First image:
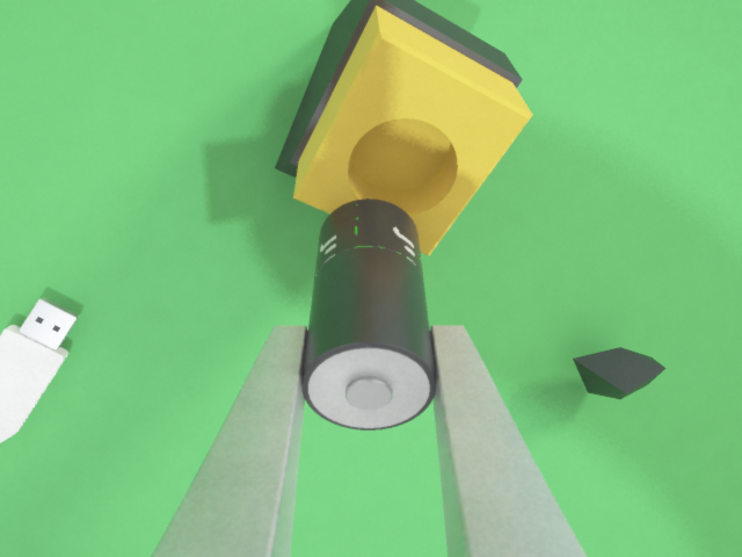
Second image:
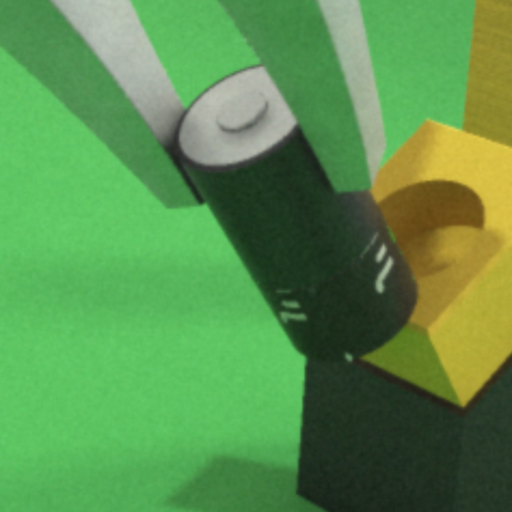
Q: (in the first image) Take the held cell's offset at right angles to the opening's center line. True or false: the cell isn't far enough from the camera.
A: False

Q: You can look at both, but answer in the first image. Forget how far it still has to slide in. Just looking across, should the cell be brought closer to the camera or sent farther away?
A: closer

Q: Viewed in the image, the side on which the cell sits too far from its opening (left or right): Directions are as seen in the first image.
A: Left

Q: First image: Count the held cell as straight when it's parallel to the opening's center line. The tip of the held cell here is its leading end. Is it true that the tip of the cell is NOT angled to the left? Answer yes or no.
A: yes
